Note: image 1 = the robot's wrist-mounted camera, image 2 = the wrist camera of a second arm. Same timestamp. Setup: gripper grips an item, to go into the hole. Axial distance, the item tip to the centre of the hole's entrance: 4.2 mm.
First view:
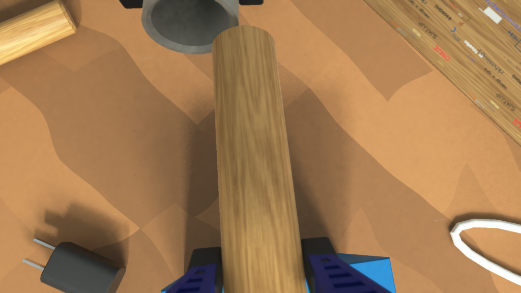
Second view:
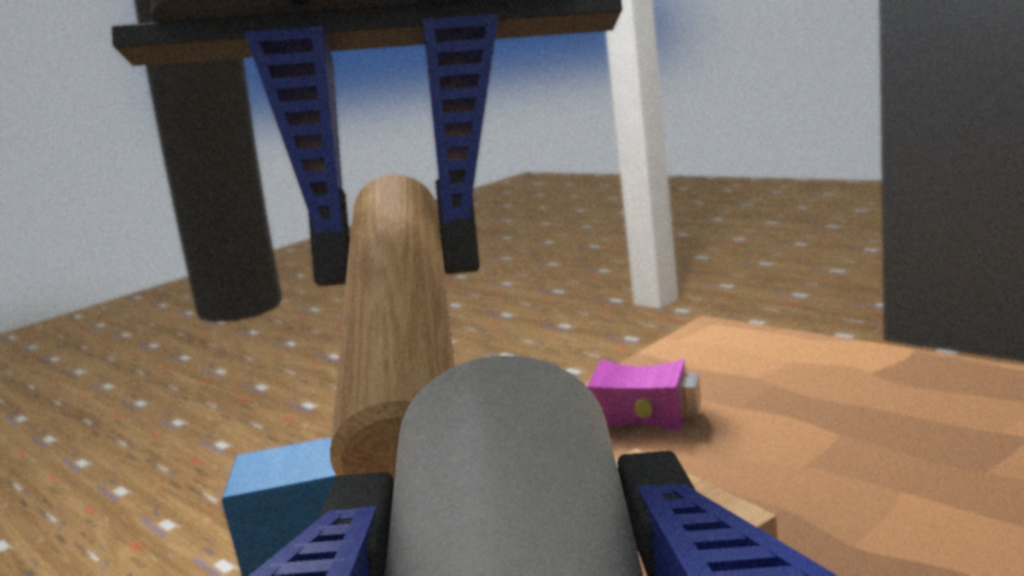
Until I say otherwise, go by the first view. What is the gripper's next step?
Swing the item's tail end 4 degrees left and 2 degrees farther from the camera, pivoting on its tip. Move the item 1.91 cm left and 0.35 cm closer to the camera. Then push it straight in.
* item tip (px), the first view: (243, 43)
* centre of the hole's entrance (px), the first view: (190, 25)
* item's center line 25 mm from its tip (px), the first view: (248, 100)
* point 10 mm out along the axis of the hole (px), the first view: (189, 47)
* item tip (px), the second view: (397, 461)
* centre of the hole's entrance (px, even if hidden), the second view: (503, 443)
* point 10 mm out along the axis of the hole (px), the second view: (501, 407)
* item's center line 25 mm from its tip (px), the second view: (396, 377)
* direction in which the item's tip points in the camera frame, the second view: [0.12, 0.49, -0.86]
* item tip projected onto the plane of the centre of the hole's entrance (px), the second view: (396, 478)
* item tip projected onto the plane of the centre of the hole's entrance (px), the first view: (243, 34)
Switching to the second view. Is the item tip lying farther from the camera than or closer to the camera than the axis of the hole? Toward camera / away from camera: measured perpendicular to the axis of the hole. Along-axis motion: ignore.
farther
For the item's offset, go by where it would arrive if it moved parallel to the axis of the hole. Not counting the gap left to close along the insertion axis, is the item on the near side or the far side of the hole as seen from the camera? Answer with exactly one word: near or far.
far
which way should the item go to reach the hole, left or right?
right
